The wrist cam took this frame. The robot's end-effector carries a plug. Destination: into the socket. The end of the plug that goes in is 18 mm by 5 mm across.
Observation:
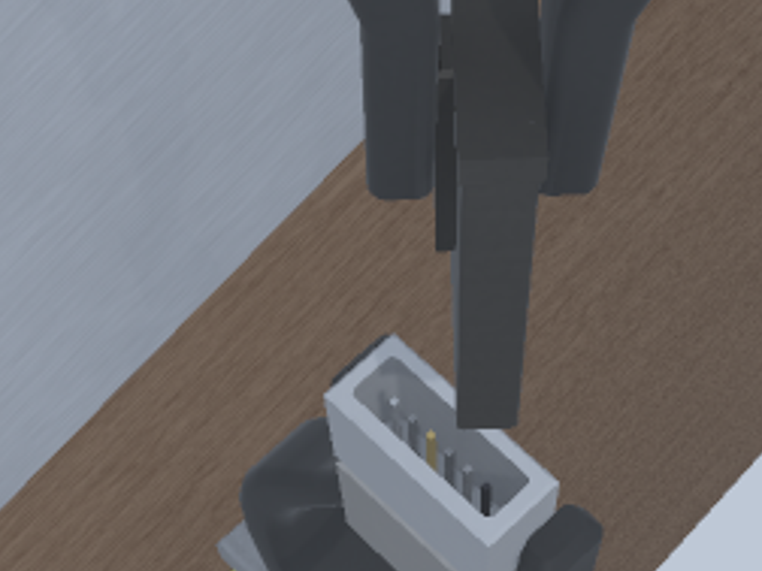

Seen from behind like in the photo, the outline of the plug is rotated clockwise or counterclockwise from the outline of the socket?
clockwise
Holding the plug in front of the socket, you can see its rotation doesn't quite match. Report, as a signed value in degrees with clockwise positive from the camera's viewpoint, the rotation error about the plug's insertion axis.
+43 degrees
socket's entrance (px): (439, 435)
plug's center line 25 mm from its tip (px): (494, 97)
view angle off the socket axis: 28 degrees
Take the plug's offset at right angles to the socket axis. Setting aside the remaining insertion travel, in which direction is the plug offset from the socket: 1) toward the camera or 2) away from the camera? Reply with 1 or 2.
2
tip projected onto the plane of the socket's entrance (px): (480, 427)
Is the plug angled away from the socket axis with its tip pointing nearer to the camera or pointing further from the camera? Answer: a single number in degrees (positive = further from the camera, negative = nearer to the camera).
-6
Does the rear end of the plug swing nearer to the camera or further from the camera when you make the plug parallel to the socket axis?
nearer
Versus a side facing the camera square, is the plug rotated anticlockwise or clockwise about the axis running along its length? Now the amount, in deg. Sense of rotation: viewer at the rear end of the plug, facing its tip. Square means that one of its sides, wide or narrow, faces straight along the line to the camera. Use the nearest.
anticlockwise, 4 degrees
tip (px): (483, 339)
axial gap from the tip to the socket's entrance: 15.2 mm
